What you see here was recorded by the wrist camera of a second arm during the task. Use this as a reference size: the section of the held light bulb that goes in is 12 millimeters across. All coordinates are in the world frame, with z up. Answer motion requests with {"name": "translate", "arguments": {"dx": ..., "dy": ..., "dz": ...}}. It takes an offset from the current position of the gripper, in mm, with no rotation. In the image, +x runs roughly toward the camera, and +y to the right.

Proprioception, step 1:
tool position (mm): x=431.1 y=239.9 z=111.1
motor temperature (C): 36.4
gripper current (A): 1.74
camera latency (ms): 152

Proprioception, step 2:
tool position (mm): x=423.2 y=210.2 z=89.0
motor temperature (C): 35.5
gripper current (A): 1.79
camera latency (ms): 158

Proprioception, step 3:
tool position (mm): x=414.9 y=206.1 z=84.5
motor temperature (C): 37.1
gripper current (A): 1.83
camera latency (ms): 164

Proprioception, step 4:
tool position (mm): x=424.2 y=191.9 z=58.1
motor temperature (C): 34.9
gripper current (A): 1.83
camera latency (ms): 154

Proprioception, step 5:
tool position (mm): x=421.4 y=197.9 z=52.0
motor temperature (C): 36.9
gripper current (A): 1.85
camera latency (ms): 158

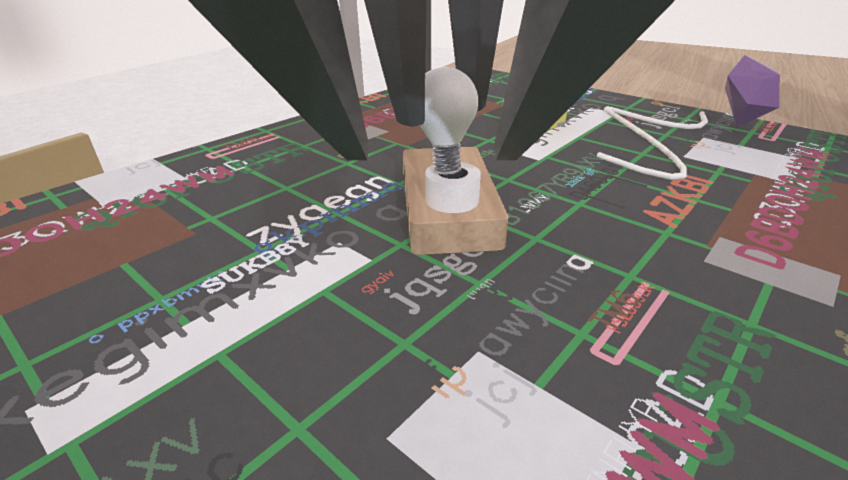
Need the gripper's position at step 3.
x=414.9 y=206.1 z=84.5
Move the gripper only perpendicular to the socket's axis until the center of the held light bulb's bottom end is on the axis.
{"name": "translate", "arguments": {"dx": -2.5, "dy": 2.0, "dz": 0.0}}
